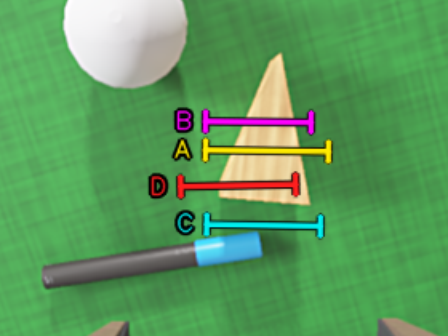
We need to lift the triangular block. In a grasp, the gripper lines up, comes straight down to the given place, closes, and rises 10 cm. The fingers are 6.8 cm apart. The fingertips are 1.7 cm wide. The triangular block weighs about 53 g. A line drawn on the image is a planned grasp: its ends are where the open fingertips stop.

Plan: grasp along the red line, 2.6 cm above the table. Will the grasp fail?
Yes
